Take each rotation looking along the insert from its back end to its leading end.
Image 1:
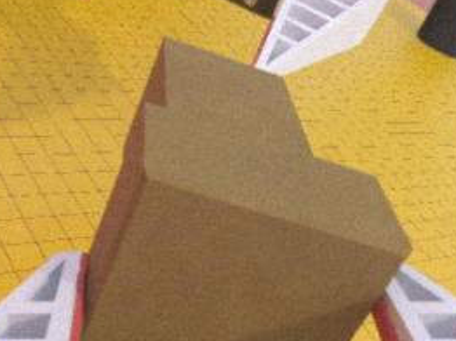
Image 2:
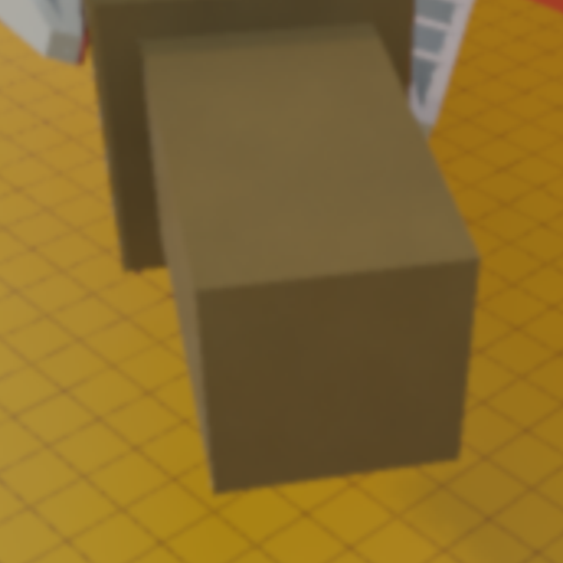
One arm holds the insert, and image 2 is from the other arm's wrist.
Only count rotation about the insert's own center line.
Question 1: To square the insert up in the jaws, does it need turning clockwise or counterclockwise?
counterclockwise
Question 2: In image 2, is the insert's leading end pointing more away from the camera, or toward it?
toward
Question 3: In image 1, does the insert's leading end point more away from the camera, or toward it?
away
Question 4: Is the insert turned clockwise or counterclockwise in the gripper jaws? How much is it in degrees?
clockwise, 20°
